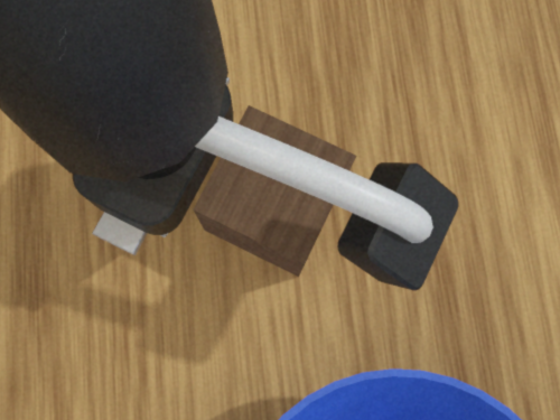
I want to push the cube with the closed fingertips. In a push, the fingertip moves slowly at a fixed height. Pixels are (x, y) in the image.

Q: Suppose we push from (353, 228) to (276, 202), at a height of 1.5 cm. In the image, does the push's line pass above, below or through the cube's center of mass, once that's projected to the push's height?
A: Through it

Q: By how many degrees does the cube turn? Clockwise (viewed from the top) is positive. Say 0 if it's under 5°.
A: 0
